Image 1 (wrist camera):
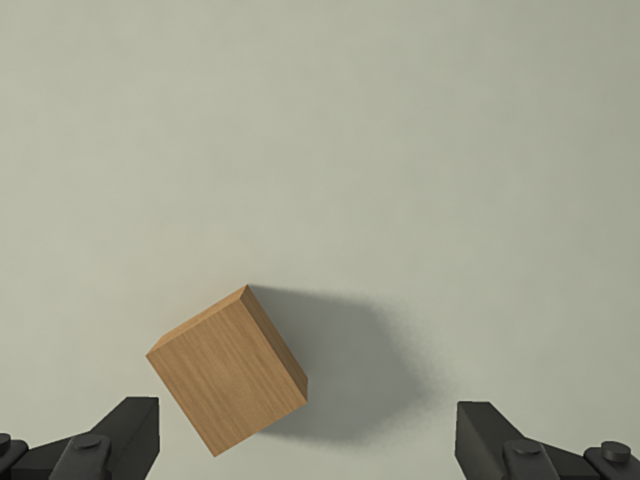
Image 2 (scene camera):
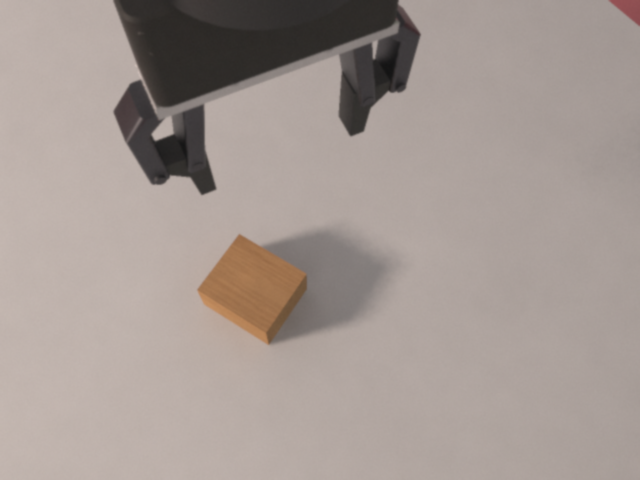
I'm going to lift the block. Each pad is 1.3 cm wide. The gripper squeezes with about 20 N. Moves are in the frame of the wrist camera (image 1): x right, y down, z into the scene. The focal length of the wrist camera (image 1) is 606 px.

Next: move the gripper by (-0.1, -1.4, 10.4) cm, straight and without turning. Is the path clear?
No
